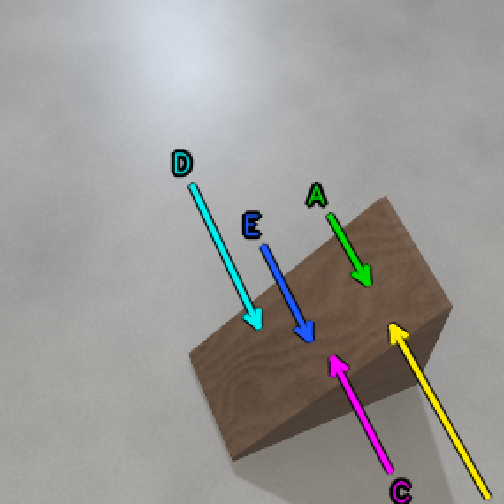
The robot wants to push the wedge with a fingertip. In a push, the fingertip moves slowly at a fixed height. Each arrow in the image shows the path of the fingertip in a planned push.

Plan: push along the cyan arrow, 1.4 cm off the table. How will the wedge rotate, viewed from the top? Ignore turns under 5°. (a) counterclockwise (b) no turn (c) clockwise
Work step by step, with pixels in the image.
The push goes from (192, 185) to (258, 326).
In the image, it goes mostly down.
The center of mass is at (332, 336).
The push's line passes left of the center of mass.
Pushing down, left of the center of mass, turns it counterclockwise.
Answer: a
